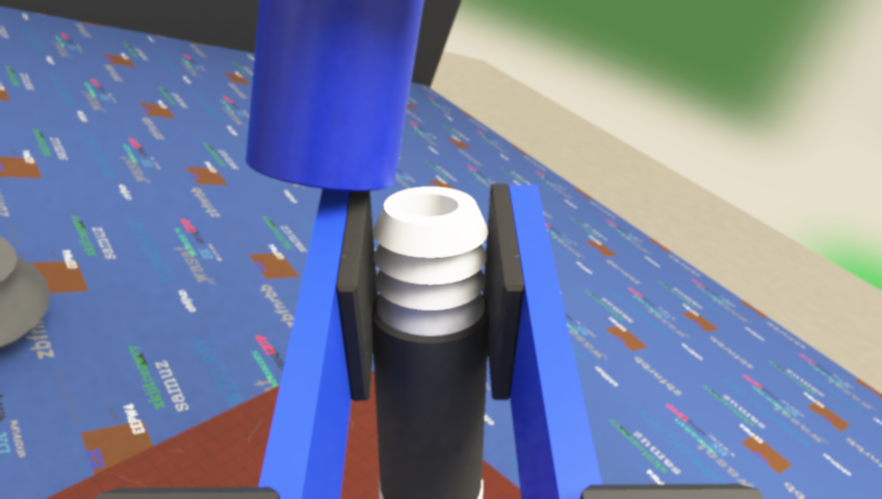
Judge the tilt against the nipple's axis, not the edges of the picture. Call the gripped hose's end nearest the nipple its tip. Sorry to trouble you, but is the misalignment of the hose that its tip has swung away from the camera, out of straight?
No
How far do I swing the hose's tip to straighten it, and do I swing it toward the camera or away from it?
9°, away from the camera
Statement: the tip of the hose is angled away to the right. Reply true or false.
false
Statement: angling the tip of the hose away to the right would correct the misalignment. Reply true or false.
true
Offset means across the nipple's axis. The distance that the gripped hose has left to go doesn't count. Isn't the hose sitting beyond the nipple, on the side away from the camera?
Yes
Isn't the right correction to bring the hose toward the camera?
Yes
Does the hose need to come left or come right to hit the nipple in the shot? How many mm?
Right, 14.1 mm
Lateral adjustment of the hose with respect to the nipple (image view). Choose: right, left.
Right
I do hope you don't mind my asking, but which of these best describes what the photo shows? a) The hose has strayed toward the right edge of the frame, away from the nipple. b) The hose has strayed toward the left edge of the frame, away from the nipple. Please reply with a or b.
b
